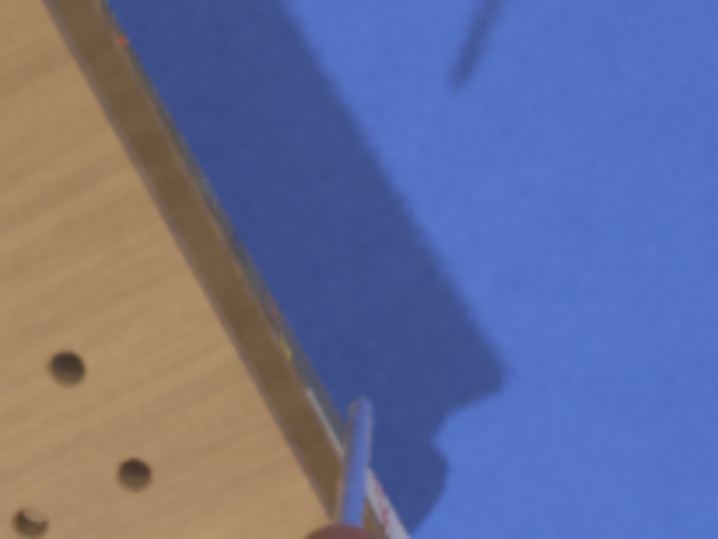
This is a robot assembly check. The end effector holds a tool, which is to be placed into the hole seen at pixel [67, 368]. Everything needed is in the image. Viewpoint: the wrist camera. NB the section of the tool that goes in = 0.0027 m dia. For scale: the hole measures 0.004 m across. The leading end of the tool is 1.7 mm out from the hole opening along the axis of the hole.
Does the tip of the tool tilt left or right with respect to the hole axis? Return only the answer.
right

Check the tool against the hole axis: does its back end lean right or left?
left

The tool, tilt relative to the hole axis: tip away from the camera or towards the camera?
towards

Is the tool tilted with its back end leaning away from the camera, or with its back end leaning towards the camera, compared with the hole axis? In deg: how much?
away, 5 deg

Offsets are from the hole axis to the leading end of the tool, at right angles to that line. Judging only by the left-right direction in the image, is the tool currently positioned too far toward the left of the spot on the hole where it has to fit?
No

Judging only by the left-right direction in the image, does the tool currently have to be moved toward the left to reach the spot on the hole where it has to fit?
Yes
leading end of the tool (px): (363, 395)
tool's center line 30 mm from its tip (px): (345, 537)
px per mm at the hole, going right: 8.9
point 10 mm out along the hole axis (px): (48, 400)
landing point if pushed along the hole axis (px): (362, 390)
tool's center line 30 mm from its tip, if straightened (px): (373, 516)
